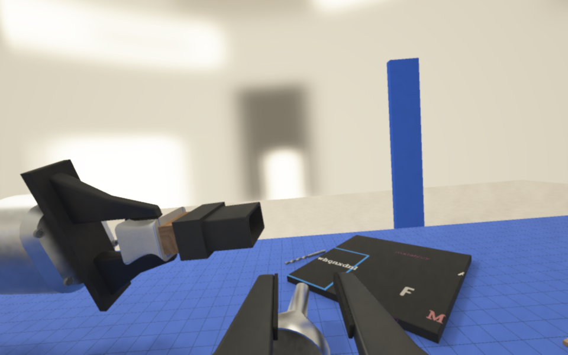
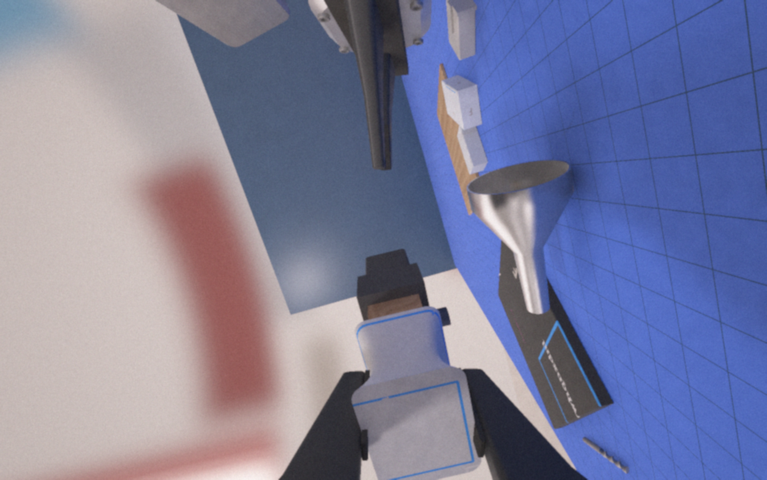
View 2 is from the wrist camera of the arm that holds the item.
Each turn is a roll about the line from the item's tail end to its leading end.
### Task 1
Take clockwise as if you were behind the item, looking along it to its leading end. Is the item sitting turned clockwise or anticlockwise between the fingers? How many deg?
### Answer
12 degrees anticlockwise

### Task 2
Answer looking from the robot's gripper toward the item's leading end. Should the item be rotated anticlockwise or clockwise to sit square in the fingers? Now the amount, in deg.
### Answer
12 degrees clockwise
